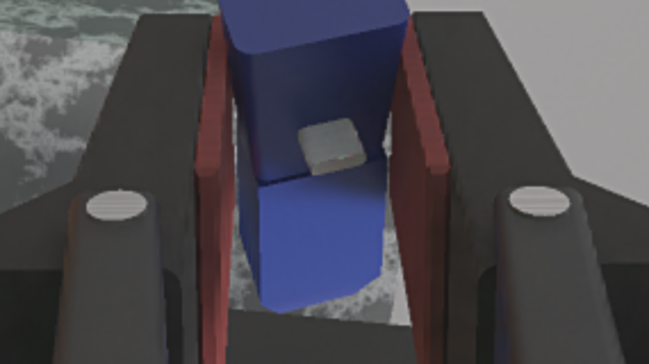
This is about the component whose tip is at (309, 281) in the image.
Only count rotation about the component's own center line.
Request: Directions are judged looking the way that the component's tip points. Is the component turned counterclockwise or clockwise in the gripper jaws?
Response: Counterclockwise
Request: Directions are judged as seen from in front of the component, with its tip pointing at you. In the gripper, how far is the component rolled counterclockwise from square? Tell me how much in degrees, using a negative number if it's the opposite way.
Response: -15.5
